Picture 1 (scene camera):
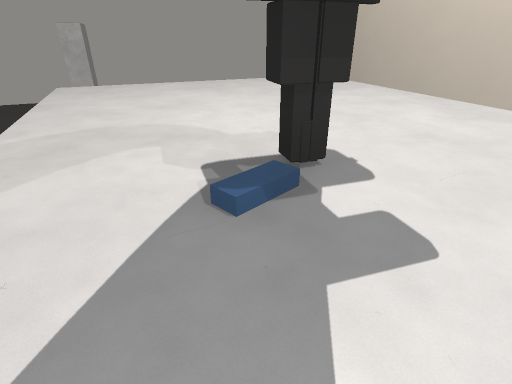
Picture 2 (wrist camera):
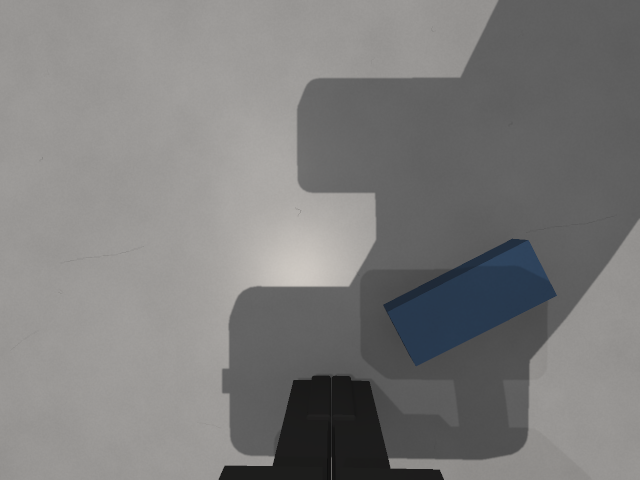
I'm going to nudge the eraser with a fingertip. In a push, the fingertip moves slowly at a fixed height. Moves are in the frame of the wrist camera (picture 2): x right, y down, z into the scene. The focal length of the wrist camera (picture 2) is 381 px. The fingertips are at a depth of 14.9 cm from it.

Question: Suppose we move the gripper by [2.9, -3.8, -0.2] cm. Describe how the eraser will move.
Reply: It slides, and turns clockwise by about 20° (seen from above).

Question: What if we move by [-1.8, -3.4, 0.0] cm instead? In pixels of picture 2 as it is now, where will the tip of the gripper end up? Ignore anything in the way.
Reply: [284, 321]
